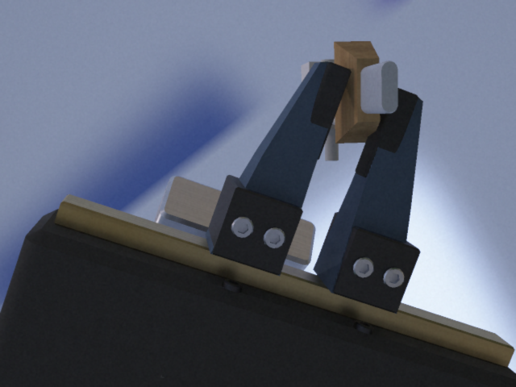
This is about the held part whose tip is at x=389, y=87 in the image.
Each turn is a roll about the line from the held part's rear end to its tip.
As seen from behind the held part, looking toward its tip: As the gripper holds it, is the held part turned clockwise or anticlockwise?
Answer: clockwise
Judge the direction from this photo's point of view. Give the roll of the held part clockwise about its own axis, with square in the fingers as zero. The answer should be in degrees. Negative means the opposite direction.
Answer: -21
